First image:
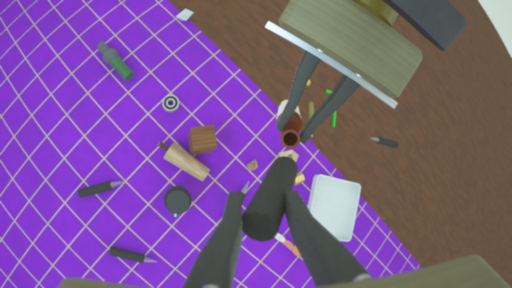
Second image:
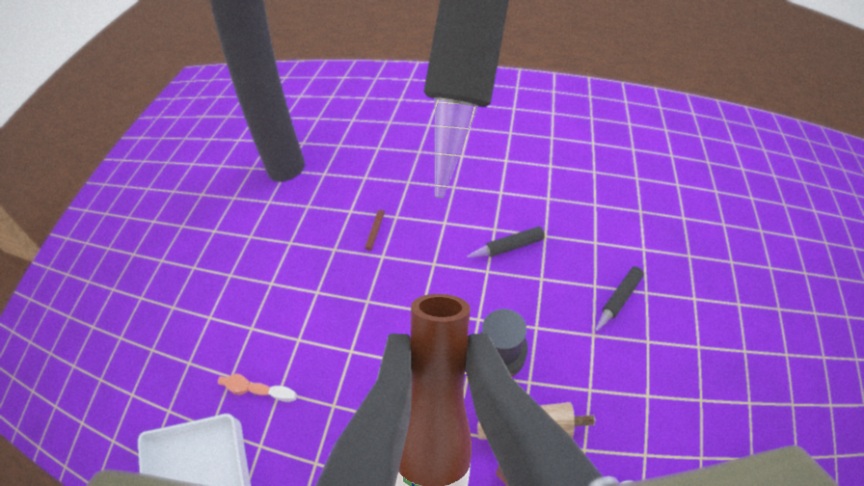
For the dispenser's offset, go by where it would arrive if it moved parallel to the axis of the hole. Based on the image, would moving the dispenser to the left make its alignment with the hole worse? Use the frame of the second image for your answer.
Yes

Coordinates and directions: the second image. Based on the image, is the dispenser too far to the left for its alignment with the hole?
Yes

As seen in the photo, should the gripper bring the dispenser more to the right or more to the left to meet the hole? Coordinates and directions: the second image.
It should bring it more to the right.

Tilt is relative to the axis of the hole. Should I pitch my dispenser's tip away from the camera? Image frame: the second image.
Yes.

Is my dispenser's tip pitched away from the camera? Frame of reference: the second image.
No.

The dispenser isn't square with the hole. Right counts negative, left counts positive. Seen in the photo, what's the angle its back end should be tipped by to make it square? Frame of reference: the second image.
8°

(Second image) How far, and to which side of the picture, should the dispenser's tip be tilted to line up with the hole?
8° to the right

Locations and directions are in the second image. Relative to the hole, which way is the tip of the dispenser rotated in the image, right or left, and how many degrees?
Left, 8 degrees

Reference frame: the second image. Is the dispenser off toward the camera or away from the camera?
away from the camera

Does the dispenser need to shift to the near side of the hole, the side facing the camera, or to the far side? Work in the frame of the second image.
near
